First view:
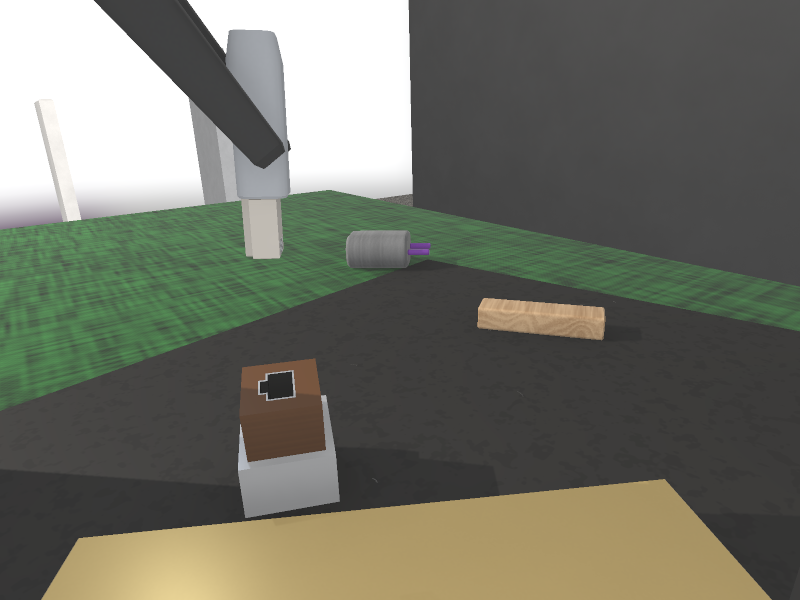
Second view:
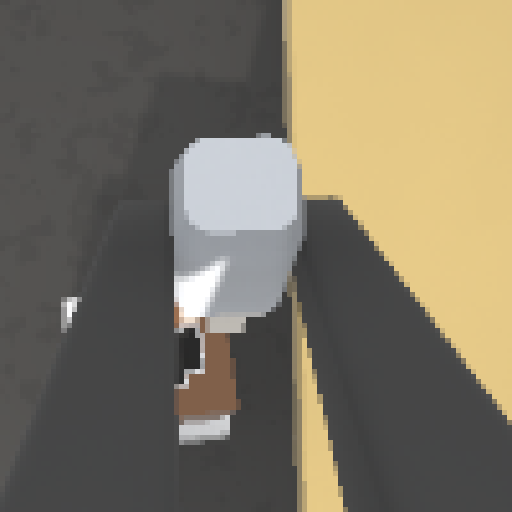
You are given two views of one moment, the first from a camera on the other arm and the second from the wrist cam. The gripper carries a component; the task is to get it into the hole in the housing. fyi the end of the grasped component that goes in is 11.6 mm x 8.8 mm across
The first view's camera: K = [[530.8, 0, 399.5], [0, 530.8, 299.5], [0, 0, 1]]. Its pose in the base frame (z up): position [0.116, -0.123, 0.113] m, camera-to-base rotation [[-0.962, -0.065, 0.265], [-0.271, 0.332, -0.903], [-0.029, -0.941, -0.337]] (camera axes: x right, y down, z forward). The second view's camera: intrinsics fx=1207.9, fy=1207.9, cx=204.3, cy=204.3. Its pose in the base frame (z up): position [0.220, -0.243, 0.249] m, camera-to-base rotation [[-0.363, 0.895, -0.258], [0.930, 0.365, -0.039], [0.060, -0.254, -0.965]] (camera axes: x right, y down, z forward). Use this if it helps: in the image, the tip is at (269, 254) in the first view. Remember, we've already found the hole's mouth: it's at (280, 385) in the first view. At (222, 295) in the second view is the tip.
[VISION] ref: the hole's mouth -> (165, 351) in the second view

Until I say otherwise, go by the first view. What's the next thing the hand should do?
Swing the component's back end 3 degrees left and 11 degrees closer to the camera, pivoting on its tip. Roll it 6 degrees counterclockwise, as seen from its back end. Shift the component 1 mm left and 1 mm farther from the camera. Then guide it straight in.
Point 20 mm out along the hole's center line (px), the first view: (273, 328)
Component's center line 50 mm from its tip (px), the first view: (254, 44)
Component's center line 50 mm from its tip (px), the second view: (239, 190)
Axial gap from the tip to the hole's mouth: 43 mm
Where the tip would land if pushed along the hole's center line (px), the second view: (167, 343)
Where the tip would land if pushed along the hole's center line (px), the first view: (285, 385)
